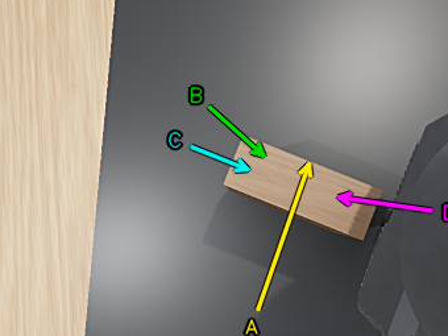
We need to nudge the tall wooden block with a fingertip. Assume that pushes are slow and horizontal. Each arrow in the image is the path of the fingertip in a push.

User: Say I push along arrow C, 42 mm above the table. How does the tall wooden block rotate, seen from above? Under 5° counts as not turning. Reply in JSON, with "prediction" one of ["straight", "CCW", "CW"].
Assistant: {"prediction": "straight"}
